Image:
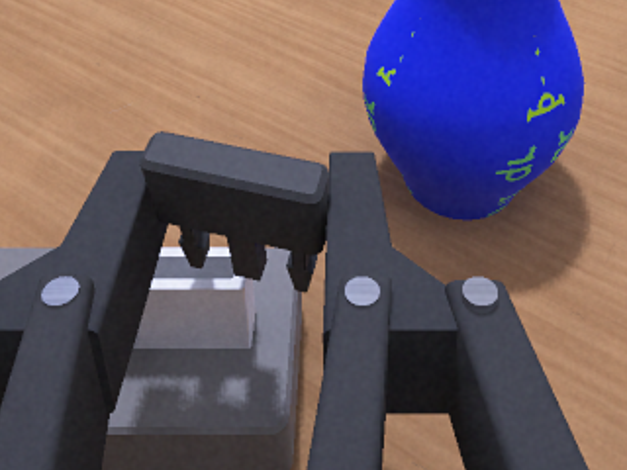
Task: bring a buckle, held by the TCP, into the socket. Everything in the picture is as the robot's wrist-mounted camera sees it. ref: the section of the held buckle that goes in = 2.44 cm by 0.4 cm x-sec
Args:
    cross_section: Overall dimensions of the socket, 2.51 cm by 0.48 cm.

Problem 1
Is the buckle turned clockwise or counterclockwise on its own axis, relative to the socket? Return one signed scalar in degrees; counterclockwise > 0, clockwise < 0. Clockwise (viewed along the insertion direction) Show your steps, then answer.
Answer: Across its bottom, its midline runs from (193, 256) to (310, 282)
Matched to the socket, that would run from (189, 268) to (312, 269)
So it's rolled about 13° clockwise
Answer: -13
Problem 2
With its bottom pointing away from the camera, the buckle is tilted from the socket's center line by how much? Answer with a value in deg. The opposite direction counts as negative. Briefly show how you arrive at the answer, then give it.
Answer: If it were straight, the buckle would be seen about 37° from end-on
It's seen about 27° from end-on
Its top leans 37 - 27 = 10° closer to the camera, so its bottom points farther from the camera
Answer: 10
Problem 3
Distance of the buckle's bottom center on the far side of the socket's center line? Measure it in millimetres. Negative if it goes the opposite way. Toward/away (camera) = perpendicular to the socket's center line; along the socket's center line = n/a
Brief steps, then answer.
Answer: Bottom at (251, 269), socket at (167, 267)
Gap along the axis ≈ 3.6 mm
Pushed straight in, it lands at (252, 281)
Its miss has a component of 32.7 px closer to the camera
Scale that way ≈ 4.59 px/mm
Offset = 32.7 / 4.59 = 7.1 mm
Answer: -7.1
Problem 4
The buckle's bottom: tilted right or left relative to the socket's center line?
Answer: Right
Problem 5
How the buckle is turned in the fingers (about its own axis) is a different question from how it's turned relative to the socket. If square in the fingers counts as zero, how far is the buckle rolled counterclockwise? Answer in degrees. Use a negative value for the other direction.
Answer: -13
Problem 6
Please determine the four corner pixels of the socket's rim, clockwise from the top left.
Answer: (103, 256), (237, 256), (234, 279), (96, 278)
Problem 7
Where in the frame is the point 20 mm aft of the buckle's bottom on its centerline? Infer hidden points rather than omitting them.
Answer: (241, 211)
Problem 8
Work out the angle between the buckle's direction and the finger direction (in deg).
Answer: 74
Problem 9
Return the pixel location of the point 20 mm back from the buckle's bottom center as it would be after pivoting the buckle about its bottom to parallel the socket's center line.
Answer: (243, 193)
